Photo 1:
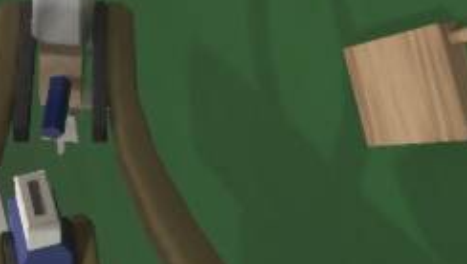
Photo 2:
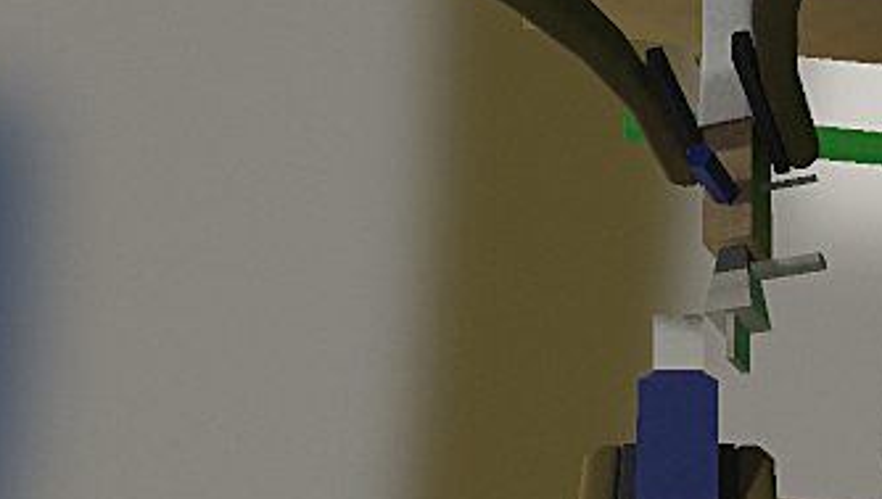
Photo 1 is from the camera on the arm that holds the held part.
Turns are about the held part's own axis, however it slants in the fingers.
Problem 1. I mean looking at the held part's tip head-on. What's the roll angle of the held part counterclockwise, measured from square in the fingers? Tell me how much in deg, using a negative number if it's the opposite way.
5
